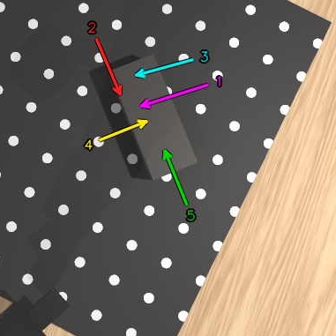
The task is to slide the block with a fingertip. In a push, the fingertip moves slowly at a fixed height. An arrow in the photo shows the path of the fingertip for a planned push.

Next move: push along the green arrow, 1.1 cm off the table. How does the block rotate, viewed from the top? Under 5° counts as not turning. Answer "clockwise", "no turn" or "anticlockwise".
no turn
